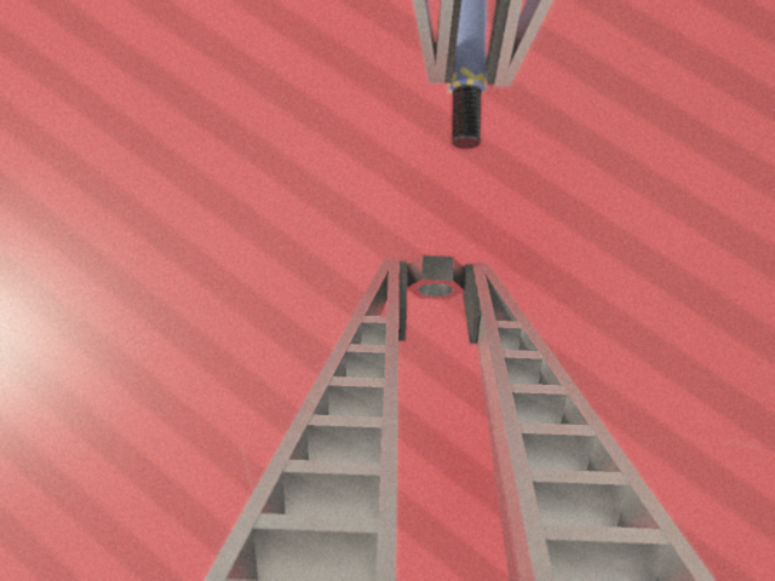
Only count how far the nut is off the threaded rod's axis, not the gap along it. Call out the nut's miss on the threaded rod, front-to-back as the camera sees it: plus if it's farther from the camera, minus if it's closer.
+1.6 mm
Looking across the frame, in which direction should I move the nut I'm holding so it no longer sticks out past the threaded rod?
To the right.
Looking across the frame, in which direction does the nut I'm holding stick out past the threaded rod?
To the left.
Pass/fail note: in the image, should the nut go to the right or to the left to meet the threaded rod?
To the right
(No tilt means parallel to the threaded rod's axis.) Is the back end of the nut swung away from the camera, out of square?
No
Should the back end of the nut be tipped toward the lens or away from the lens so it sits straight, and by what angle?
Away from the lens, 9°
